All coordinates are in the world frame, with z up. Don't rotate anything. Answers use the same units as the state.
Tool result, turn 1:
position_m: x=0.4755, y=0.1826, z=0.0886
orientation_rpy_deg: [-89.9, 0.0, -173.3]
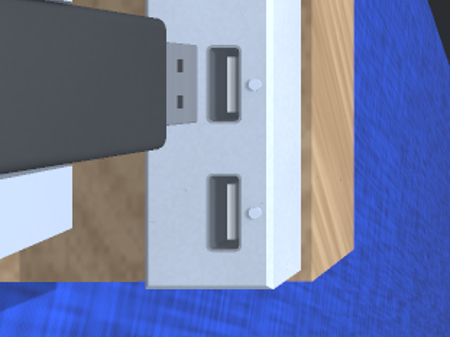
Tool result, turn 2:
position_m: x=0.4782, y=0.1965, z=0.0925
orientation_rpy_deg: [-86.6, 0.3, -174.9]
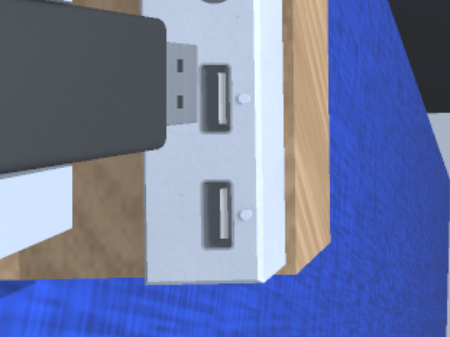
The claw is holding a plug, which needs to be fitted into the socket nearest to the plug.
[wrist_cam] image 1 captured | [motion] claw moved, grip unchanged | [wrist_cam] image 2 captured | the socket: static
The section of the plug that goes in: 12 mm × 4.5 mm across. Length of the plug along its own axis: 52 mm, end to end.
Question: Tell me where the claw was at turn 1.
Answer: x=0.4755, y=0.1826, z=0.0886
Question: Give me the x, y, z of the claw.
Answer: x=0.4782, y=0.1965, z=0.0925
